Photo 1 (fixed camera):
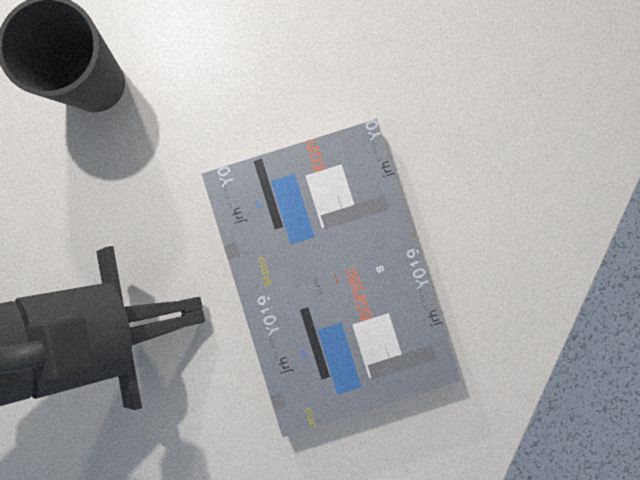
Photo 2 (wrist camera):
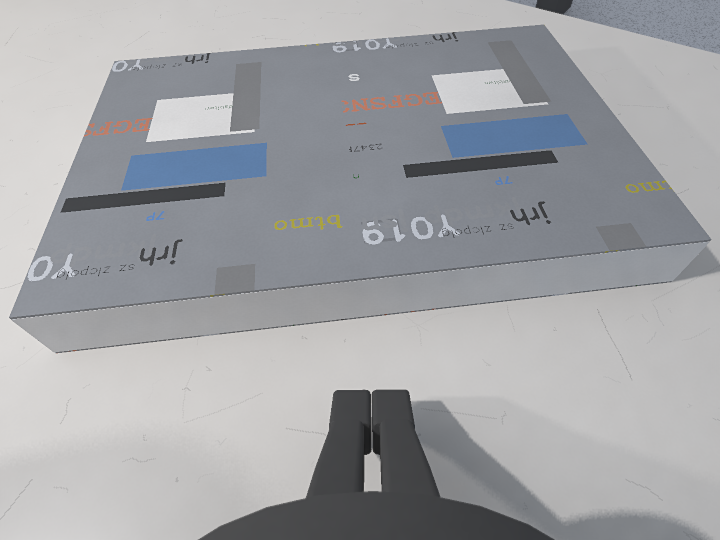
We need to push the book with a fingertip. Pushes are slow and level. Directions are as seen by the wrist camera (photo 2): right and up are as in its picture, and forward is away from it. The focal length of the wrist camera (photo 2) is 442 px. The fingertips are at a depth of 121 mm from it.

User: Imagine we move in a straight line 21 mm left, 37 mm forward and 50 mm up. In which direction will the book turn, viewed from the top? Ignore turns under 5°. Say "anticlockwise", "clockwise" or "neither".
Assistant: clockwise

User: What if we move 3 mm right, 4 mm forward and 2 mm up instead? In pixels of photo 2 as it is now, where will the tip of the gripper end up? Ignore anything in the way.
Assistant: (383, 392)
